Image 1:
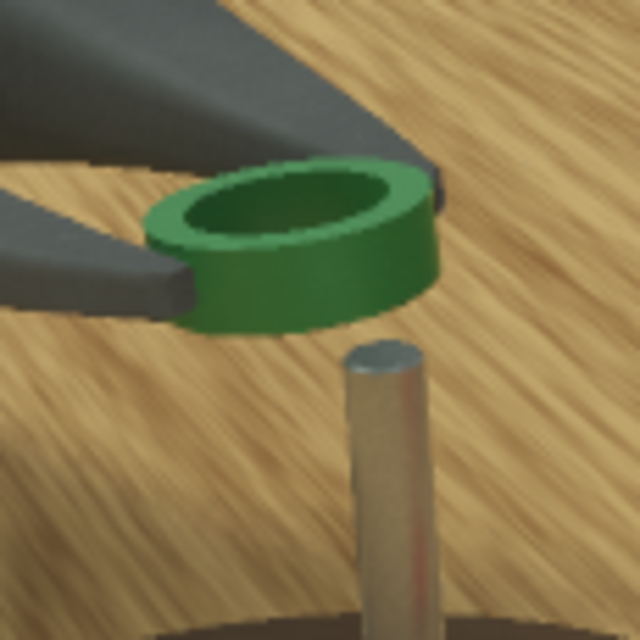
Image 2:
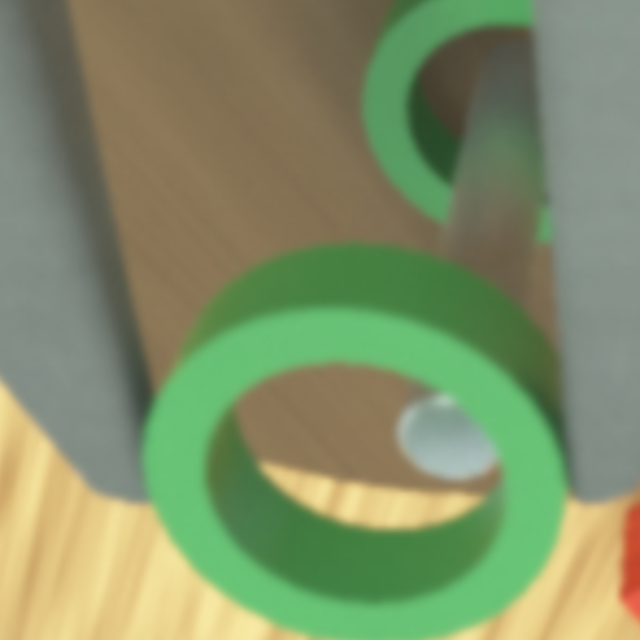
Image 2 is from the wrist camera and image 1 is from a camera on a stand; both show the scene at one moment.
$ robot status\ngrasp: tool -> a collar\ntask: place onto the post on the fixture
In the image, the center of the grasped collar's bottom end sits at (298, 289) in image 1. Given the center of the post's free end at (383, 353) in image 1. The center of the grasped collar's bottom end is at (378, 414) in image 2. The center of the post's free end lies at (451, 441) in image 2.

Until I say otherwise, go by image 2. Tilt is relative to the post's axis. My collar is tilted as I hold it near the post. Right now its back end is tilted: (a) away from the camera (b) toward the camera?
b

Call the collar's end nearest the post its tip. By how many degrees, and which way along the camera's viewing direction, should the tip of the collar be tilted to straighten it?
4° toward the camera

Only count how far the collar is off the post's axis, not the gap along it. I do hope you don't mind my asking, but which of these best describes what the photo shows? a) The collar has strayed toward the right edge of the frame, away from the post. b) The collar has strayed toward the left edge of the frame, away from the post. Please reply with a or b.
b

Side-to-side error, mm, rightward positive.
-5.5 mm

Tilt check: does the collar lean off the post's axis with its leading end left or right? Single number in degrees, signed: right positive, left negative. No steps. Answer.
2

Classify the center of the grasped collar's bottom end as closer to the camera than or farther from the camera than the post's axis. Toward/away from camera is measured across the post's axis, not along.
closer

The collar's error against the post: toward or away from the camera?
Toward
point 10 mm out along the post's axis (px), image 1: (375, 254)
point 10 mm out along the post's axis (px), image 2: (434, 532)
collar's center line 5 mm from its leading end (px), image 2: (365, 456)
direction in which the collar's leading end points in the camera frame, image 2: [0.01, -0.56, 0.83]
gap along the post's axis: 5.9 mm
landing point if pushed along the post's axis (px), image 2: (390, 362)
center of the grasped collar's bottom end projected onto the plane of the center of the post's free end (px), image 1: (303, 347)
